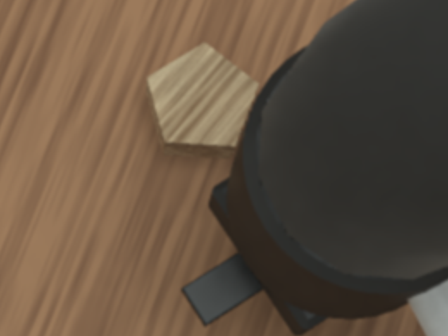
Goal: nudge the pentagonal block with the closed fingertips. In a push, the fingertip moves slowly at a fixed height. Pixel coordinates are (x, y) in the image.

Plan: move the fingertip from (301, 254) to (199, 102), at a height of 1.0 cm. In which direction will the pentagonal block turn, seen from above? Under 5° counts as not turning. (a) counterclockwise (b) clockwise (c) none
c

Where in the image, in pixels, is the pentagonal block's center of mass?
(200, 105)

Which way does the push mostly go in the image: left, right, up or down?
up
